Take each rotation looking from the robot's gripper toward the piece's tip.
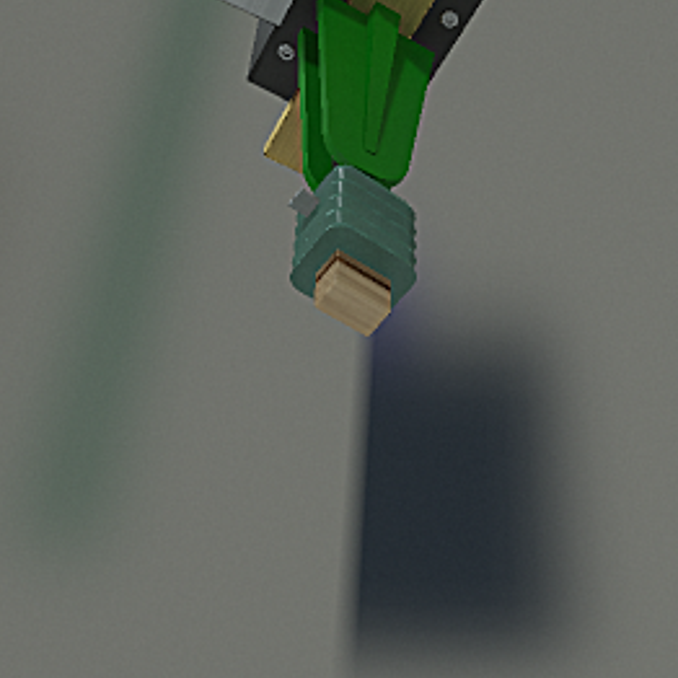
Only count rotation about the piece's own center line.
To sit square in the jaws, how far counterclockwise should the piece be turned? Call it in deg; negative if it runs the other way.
-7.3

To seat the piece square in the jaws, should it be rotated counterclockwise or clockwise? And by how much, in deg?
7.3° clockwise
